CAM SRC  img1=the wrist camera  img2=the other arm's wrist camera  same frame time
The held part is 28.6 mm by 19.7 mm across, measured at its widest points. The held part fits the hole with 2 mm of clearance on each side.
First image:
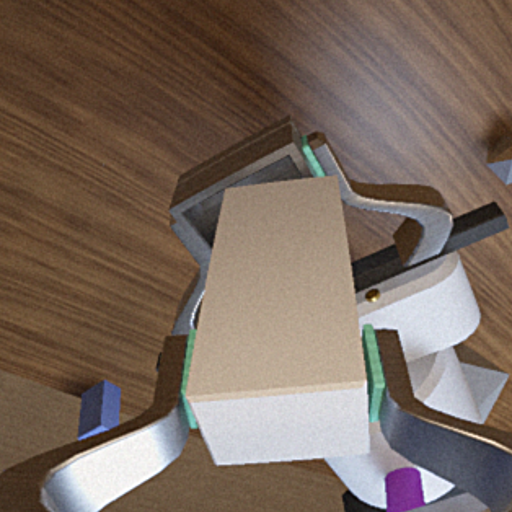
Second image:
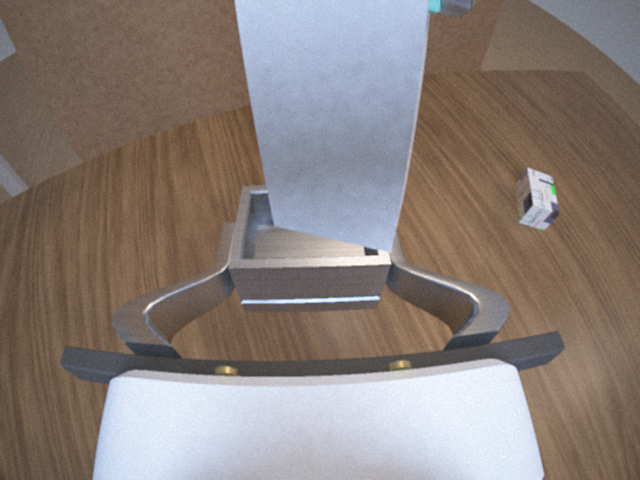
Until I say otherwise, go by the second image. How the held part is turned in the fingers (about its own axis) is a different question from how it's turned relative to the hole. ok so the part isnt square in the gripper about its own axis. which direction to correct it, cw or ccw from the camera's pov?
cw
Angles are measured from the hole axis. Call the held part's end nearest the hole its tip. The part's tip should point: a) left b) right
a
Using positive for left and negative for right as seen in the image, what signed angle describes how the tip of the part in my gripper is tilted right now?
-3°
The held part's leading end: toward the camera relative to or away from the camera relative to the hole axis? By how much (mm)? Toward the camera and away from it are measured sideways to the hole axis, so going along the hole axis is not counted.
toward, 0.1 mm
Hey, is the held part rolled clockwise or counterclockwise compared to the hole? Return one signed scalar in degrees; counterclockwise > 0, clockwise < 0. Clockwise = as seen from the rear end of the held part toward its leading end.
-21
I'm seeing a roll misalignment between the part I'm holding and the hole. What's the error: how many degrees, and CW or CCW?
21° CW
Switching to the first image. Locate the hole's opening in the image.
[257, 218]
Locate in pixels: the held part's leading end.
[286, 212]
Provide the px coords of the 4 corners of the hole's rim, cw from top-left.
[183, 213], [288, 156], [329, 225], [229, 273]
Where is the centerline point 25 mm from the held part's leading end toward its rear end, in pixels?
[285, 267]
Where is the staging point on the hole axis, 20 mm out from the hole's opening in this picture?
[256, 258]
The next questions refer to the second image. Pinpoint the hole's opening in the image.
[308, 220]
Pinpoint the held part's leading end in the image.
[341, 212]
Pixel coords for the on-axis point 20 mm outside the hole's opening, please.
[306, 157]
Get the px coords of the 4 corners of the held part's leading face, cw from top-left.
[304, 181], [399, 199], [387, 251], [279, 226]
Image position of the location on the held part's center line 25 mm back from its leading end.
[342, 126]
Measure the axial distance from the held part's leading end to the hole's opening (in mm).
3.4 mm
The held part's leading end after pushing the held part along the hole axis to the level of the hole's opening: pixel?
[341, 221]
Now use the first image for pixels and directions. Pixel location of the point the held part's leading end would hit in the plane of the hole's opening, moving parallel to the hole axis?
[285, 206]
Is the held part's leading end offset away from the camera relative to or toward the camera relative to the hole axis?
toward
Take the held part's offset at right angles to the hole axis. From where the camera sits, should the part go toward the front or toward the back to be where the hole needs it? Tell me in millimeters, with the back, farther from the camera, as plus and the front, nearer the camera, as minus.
+3.5 mm
